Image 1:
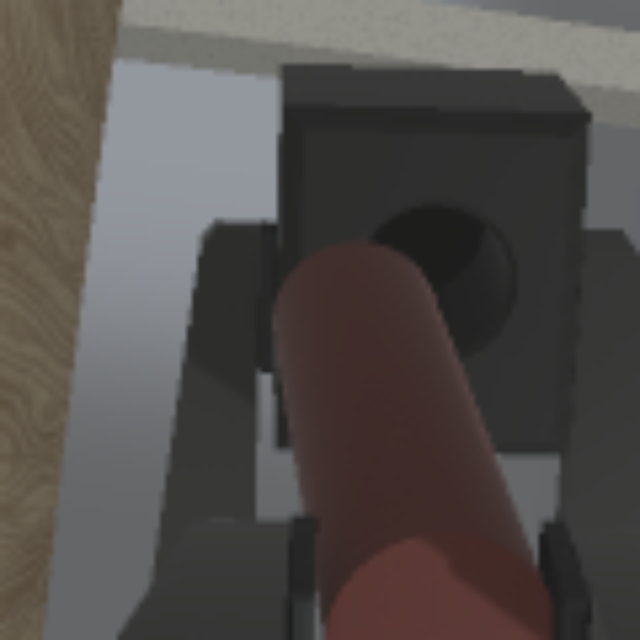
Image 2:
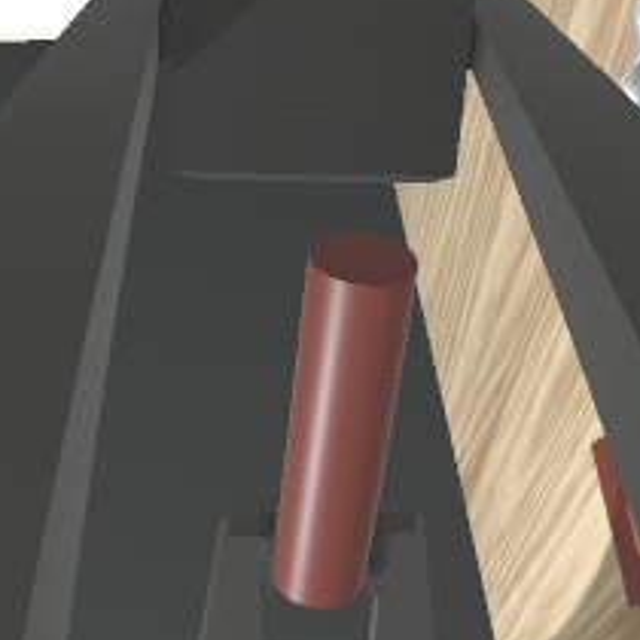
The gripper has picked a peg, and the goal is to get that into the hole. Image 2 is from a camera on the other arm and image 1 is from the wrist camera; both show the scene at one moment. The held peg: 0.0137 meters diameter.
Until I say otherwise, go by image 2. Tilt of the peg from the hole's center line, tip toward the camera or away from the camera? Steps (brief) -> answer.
Tip at (363, 257)
50 mm back along its center line: (321, 550)
If it were straight, that would be at (338, 535)
The difference has a component of 17.3 px toward the camera
At about 4.88 px/mm, that's 17.3 / 4.88 = 3.5 mm
Its tail end leans asin(3.5 / 50) = 4° that way, so its tip points away from the camera
=> away

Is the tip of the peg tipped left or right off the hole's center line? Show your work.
Tip at (363, 257)
50 mm back along its center line: (321, 550)
If it were straight, that would be at (338, 535)
The difference has a component of 15.8 px left
At about 6.89 px/mm, that's 15.8 / 6.89 = 2.3 mm
Its tail end leans asin(2.3 / 50) = 3° that way, so its tip points right
=> right

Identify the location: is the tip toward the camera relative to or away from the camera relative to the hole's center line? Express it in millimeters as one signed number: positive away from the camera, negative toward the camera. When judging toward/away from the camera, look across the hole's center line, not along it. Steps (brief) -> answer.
Image 2: tip at (363, 257), hole at (305, 113)
Image 1: tip at (355, 320), hole at (433, 283)
Let g be the gap along the axis, d the offset away from image 2's camera, and s the offset to the right in image 2
s ≈ 8.0 mm
In image 2 it looks 17.5 mm out along the axis: 0.89 g - 0.45 d + 0.01 s = 17.5
In image 1 it looks 1.1 mm out along the axis: 0.27 g - 0.94 d - 0.22 s = 1.1
Solving: g = 21.1 mm, d = 3.0 mm
=> 3.0

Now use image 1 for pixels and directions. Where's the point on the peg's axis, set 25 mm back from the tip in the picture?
(386, 437)

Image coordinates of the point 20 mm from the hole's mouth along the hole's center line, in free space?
(451, 344)

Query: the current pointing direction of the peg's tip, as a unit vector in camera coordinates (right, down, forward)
[-0.12, -0.43, 0.90]

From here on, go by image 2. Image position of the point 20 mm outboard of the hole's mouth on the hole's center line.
(298, 260)

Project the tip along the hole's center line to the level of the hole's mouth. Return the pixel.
(375, 106)

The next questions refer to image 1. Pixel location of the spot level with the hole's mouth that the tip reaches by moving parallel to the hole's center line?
(345, 258)

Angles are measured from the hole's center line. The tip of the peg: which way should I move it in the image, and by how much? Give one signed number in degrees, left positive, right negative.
-3°

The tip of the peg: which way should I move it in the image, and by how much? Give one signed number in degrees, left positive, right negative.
-3°
